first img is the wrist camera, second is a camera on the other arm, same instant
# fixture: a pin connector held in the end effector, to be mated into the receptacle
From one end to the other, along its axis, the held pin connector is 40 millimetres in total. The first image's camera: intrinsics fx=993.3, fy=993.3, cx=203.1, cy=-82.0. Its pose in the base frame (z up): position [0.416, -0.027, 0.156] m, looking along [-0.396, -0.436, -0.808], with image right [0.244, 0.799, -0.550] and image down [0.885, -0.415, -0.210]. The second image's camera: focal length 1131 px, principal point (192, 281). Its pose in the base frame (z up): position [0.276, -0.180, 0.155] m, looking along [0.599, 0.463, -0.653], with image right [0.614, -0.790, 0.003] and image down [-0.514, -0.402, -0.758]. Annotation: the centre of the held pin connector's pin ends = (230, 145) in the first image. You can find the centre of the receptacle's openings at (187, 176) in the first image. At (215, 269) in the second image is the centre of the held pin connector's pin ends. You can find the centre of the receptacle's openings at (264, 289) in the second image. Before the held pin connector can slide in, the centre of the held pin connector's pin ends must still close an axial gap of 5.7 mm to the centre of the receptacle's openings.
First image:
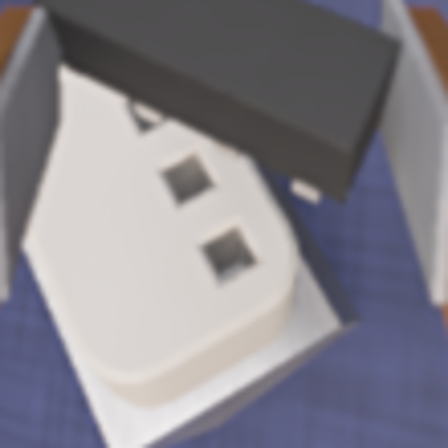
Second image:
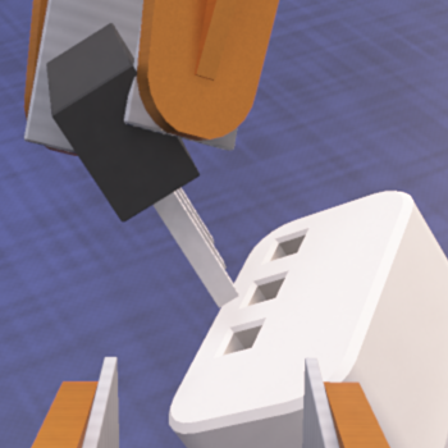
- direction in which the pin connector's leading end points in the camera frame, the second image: [0.50, 0.77, 0.38]
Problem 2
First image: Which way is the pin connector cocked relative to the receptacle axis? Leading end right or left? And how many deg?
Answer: 1° right
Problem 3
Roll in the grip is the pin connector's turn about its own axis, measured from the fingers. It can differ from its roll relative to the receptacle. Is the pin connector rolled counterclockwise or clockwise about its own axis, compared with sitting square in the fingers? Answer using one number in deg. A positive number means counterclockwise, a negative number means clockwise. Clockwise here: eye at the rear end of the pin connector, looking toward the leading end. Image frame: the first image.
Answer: -27
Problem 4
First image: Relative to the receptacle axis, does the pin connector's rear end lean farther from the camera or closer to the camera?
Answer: closer
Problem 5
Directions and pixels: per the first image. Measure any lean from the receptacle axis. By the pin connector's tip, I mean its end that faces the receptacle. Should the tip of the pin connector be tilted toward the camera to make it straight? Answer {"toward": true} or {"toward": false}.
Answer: {"toward": true}
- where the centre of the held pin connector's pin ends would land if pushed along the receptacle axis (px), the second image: (233, 295)
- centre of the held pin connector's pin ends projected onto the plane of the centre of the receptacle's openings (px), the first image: (232, 159)
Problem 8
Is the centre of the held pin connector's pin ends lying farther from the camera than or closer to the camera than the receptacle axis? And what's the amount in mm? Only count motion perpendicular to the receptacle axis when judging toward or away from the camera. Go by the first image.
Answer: 1.4 mm farther
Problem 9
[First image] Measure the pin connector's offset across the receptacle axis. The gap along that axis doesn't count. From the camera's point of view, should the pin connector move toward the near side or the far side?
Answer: Toward the near side.
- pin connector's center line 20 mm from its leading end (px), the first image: (223, 91)
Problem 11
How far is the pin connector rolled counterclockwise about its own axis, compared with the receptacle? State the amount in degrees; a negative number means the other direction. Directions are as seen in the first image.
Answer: 34
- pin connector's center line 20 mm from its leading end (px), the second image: (151, 170)
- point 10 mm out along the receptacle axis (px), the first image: (182, 151)
